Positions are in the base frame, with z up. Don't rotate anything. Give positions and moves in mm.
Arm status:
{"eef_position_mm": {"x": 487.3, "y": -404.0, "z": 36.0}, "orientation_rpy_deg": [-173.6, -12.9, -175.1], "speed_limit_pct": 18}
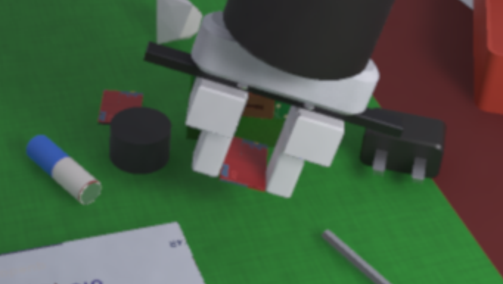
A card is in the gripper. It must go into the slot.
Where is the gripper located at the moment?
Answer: {"x": 487.3, "y": -404.0, "z": 36.0}

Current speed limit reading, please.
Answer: 18%
